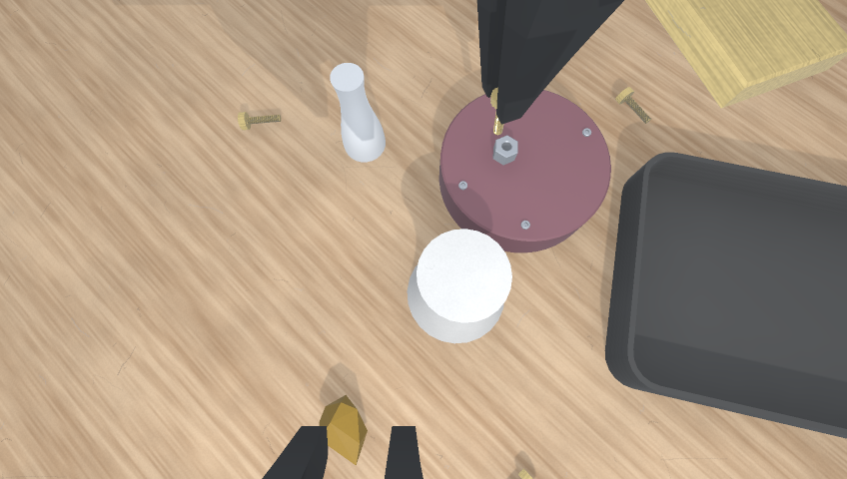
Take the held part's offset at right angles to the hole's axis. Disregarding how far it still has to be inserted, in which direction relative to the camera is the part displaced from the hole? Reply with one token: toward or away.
toward
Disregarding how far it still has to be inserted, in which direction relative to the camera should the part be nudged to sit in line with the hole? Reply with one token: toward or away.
away
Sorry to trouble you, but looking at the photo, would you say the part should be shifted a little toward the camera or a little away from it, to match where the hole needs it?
away
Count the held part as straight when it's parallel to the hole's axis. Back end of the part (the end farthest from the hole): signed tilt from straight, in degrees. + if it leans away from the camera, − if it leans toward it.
8°
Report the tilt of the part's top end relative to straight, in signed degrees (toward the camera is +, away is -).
-8°
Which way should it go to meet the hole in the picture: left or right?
Right
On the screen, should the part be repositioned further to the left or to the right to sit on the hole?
It should be repositioned further to the right.
